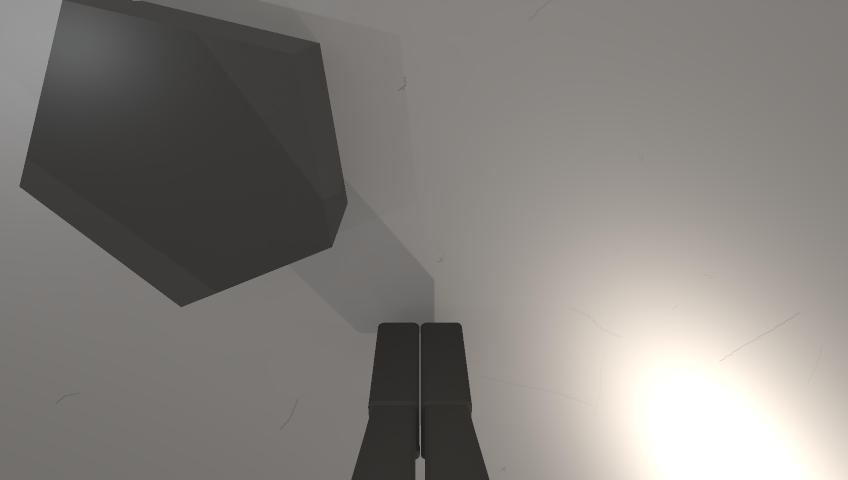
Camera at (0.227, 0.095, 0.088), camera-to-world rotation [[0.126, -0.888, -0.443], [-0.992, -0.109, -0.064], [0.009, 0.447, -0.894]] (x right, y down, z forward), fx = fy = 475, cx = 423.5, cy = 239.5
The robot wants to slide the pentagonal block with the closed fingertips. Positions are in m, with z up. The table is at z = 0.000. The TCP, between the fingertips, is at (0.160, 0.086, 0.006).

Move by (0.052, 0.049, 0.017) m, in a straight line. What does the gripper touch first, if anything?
The pentagonal block
